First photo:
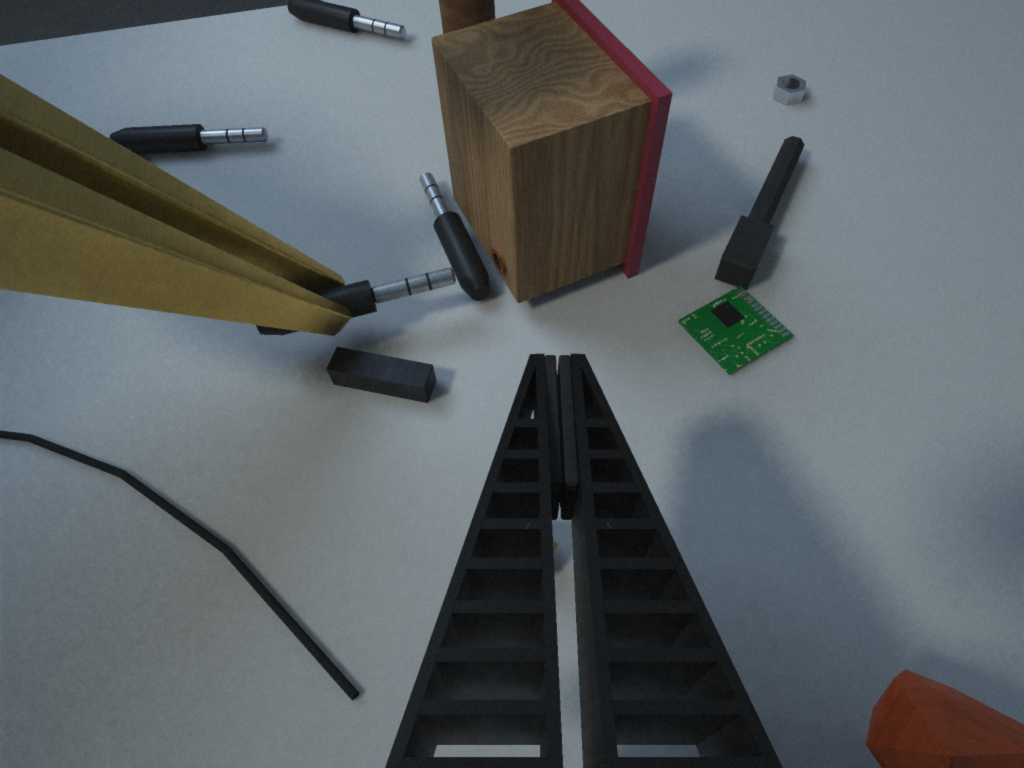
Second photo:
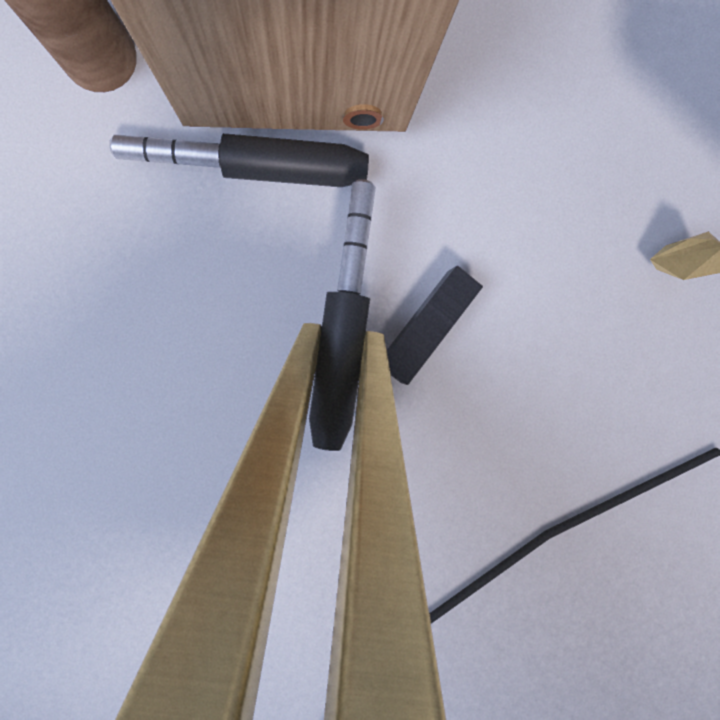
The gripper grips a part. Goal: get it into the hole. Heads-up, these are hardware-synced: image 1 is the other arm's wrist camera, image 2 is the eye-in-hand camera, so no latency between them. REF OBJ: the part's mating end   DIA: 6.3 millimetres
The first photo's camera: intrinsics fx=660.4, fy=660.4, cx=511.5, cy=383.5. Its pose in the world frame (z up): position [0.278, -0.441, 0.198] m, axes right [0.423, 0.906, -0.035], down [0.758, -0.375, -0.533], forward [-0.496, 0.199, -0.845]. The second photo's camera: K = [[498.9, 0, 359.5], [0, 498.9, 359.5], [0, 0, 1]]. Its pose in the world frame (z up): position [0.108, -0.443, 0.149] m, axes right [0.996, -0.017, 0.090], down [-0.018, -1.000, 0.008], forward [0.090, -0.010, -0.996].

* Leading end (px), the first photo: (454, 275)
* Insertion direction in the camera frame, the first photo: [0.91, -0.37, 0.20]
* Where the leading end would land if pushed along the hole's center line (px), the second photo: (363, 118)
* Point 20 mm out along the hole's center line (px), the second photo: (364, 195)
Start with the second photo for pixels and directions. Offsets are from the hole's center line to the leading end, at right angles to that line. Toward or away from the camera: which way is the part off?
Toward the camera
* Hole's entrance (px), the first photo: (497, 261)
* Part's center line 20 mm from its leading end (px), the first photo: (400, 288)
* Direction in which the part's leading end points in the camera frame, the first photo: [0.96, -0.26, 0.11]
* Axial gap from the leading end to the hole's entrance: 16.8 mm
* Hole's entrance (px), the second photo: (363, 120)
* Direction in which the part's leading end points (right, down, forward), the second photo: [0.14, -0.99, -0.01]
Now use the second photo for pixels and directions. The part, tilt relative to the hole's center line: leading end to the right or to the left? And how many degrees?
Right, 9°
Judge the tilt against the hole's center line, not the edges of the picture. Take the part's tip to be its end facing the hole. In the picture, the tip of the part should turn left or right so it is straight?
left
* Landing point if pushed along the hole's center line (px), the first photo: (496, 259)
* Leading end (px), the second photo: (364, 182)
